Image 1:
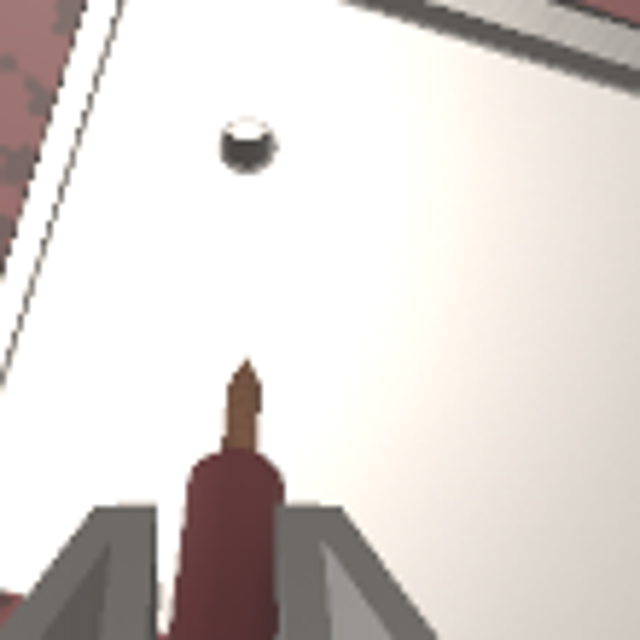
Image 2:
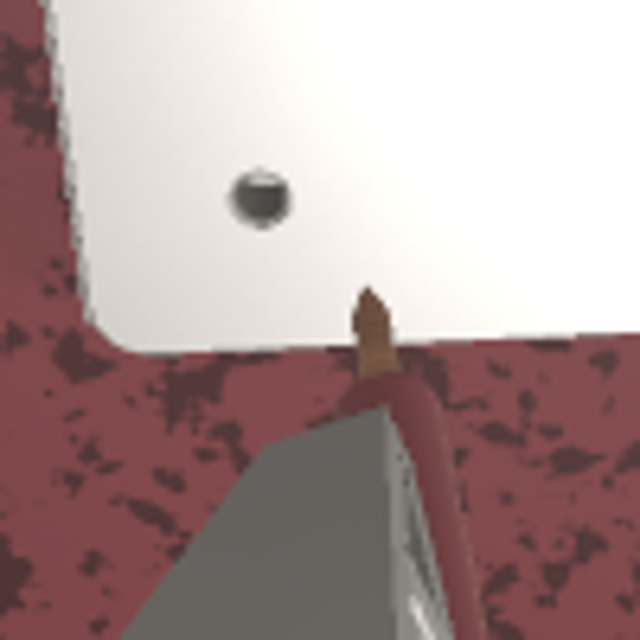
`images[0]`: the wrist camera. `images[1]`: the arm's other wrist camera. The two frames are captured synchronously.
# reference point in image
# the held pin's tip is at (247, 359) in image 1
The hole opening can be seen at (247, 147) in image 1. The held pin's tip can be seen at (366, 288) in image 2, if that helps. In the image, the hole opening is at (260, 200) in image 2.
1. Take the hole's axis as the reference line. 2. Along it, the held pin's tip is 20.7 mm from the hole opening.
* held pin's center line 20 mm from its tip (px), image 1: (233, 516)
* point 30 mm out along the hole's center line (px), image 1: (252, 310)
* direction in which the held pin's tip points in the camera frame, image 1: [0.06, -0.54, 0.84]
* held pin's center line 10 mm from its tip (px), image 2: (378, 363)
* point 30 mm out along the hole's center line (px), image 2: (238, 394)
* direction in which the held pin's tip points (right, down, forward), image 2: [-0.09, -0.50, 0.86]
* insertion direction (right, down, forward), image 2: [0.00, -0.48, 0.88]
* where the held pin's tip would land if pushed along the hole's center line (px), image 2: (367, 164)
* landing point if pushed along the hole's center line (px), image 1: (244, 244)

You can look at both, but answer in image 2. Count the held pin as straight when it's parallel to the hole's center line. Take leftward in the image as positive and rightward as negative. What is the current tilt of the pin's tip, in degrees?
5°

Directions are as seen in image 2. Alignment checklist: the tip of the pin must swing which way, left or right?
right

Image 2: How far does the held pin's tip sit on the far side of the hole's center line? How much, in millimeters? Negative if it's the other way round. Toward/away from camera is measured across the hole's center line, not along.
-3.7

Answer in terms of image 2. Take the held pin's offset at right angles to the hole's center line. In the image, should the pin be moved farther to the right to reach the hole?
No

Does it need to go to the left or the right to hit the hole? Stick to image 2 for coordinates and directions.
left
